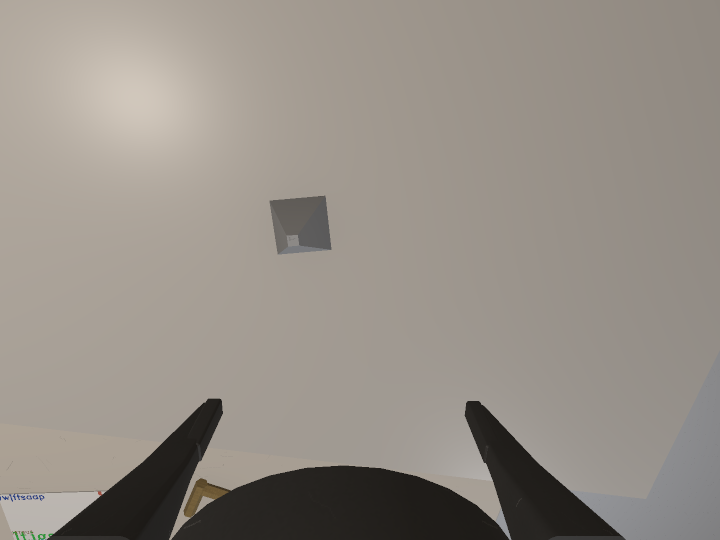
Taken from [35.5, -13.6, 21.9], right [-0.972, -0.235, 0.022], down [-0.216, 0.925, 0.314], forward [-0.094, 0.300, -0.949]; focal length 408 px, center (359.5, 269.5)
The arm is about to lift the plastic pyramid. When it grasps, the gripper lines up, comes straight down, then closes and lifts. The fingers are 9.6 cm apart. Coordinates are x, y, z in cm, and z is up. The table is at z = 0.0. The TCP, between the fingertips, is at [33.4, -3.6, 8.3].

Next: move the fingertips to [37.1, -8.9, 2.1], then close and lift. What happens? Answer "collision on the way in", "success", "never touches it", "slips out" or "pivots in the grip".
success

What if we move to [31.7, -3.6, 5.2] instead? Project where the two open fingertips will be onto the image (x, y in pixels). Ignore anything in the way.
[278, 371] and [481, 374]

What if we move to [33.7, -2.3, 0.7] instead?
[253, 341] and [419, 343]

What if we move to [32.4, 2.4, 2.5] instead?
[255, 430] and [422, 432]

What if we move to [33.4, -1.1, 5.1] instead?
[235, 407] and [432, 409]

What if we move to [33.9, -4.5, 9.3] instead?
[205, 400] and [469, 403]

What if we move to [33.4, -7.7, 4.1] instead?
[261, 274] and [469, 278]

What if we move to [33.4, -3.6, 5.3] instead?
[241, 365] and [448, 368]

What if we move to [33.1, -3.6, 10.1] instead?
[216, 440] and [487, 442]
